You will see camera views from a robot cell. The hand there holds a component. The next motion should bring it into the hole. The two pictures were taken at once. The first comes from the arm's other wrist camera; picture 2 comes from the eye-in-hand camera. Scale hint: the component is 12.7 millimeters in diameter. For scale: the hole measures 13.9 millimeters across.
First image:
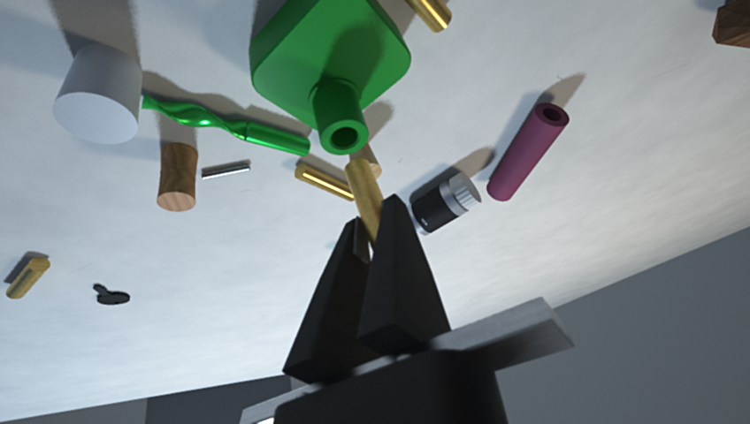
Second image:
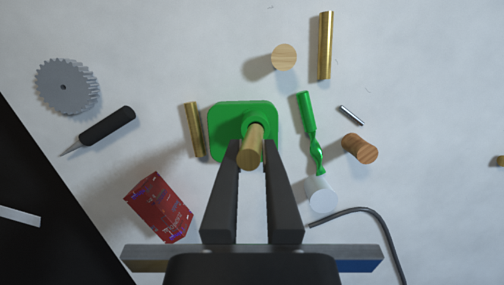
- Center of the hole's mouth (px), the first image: [345, 138]
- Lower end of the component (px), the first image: [356, 167]
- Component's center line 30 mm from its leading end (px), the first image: [376, 218]
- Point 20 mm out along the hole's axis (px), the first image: [353, 169]
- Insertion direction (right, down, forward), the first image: [-0.24, -0.83, 0.51]
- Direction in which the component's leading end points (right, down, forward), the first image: [-0.31, -0.79, 0.53]
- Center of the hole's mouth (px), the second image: [255, 130]
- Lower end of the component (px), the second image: [255, 131]
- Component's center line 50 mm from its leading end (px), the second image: [249, 155]
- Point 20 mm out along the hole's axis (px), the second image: [255, 137]
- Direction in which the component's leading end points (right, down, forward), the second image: [0.08, -0.30, 0.95]
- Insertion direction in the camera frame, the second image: [0.00, -0.31, 0.95]
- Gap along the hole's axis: 17.3 mm
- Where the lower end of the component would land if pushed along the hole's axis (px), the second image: [255, 126]
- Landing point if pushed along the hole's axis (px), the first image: [349, 141]
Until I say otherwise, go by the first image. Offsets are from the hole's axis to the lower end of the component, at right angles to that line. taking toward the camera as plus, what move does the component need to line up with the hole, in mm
+2.9 mm
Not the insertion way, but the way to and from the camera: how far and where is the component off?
2.9 mm too far from the camera
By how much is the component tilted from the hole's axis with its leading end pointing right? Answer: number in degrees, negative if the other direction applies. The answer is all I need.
-4.2
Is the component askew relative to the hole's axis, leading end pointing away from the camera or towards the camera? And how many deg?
Away, 1.9 degrees
